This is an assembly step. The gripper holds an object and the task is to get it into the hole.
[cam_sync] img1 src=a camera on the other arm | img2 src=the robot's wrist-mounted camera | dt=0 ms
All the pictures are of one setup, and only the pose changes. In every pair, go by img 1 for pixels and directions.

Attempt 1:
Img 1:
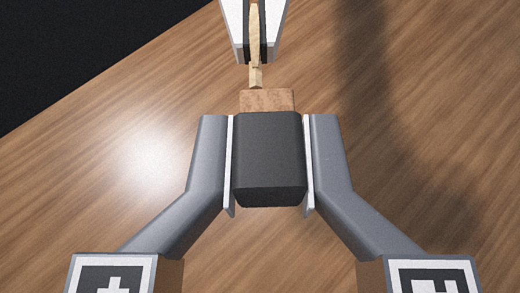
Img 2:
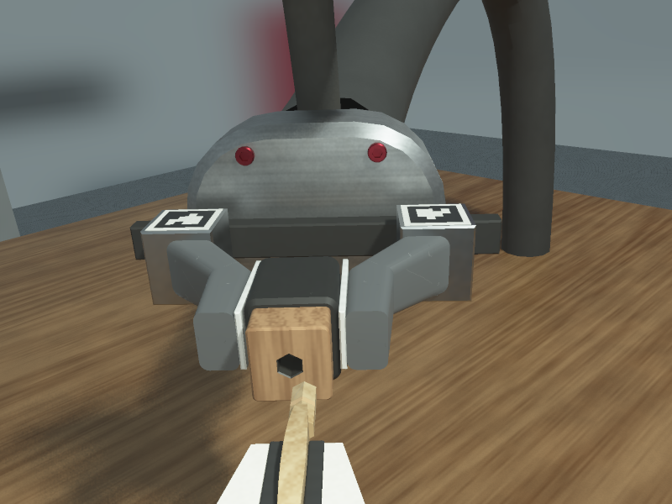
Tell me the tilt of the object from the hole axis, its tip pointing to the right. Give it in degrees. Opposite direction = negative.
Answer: 0
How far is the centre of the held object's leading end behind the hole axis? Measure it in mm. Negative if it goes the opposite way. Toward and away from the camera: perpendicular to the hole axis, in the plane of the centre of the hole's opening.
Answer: 1
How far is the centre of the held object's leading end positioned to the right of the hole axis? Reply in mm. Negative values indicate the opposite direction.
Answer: -3
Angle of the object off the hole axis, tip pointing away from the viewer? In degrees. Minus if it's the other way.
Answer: 0
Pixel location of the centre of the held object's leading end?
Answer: (256, 89)
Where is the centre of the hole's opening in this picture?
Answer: (266, 103)
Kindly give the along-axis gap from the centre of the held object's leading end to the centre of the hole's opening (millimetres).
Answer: 6 mm

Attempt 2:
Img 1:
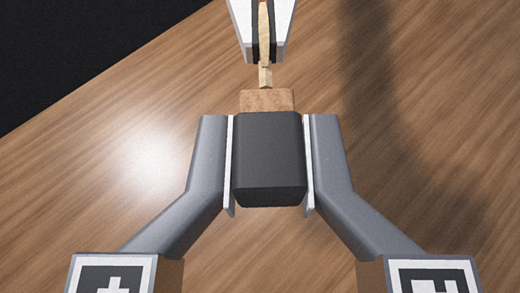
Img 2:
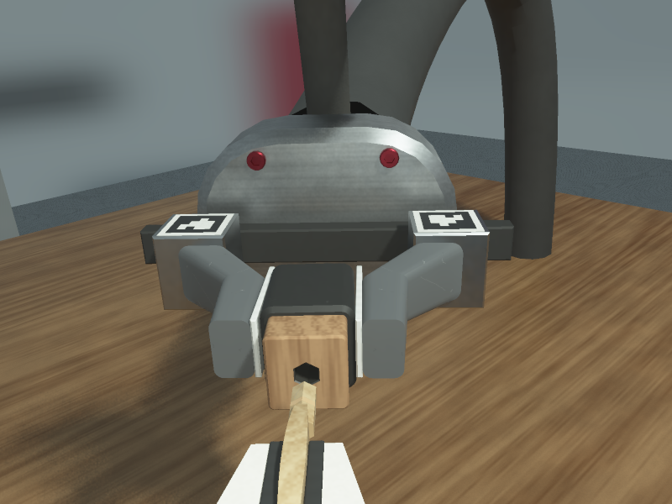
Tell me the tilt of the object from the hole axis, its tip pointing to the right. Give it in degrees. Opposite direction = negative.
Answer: 0
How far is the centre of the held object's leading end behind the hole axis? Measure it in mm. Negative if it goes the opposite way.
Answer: 0
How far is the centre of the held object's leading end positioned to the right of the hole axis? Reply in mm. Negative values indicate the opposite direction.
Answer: 0
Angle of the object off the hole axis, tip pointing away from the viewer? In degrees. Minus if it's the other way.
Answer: 0
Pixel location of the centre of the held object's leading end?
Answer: (265, 89)
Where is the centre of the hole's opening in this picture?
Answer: (266, 103)
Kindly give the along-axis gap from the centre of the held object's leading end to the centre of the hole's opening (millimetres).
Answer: 5 mm
